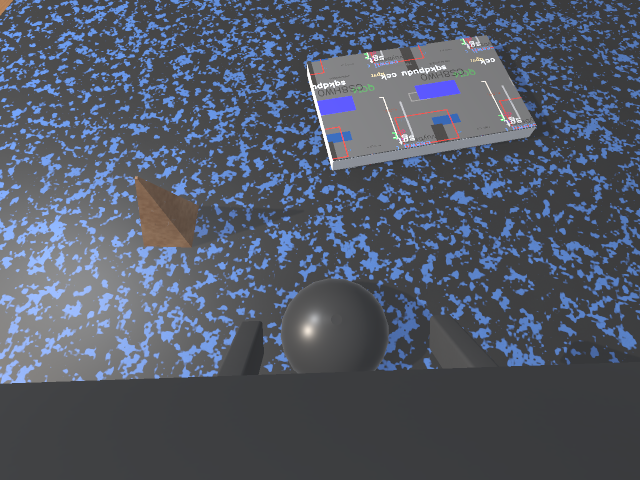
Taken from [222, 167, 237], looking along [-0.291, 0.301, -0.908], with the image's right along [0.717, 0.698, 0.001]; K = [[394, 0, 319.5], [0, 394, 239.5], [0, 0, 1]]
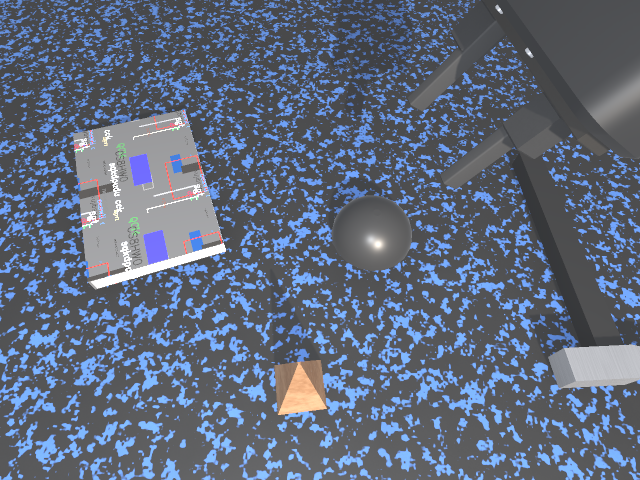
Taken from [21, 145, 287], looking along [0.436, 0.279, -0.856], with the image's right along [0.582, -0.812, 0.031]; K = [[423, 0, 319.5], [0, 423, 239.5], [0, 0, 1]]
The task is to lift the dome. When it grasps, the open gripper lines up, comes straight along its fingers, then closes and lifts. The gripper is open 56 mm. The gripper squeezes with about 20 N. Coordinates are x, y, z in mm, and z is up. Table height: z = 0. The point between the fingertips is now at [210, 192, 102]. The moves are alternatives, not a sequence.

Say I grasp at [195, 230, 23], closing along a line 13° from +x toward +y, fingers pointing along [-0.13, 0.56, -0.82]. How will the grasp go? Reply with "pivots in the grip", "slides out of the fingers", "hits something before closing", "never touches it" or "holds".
slides out of the fingers

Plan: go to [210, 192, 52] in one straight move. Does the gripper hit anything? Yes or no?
No
